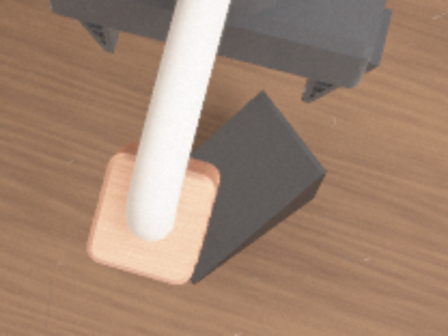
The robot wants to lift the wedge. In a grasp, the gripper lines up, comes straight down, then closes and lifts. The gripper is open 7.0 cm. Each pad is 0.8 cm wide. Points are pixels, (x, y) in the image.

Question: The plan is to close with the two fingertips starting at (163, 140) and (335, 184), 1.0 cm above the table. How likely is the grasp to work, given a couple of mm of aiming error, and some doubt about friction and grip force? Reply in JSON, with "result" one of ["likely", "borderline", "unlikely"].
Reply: {"result": "borderline"}
